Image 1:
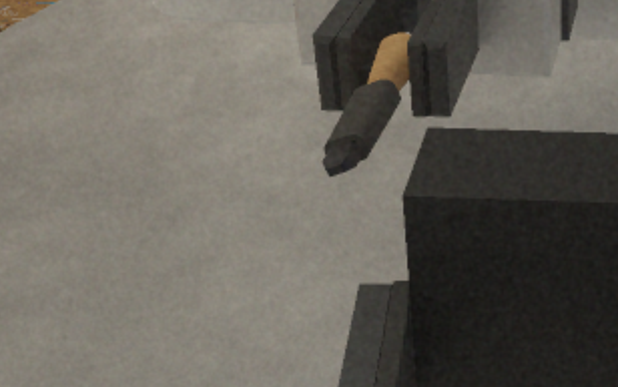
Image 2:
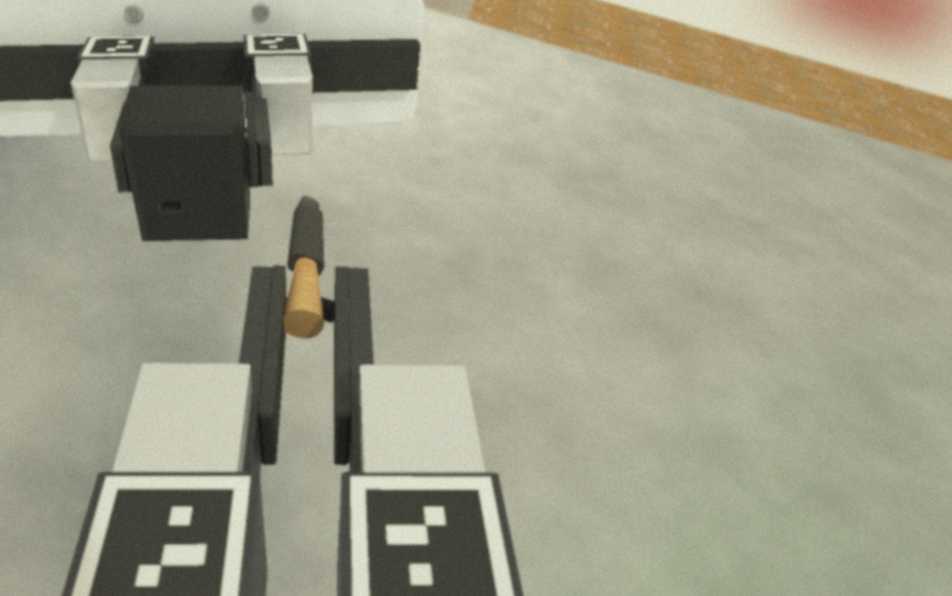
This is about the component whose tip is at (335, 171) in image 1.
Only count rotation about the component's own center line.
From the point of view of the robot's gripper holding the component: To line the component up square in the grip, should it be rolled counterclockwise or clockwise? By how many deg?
23° counterclockwise

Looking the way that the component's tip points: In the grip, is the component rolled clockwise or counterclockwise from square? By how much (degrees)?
23° clockwise
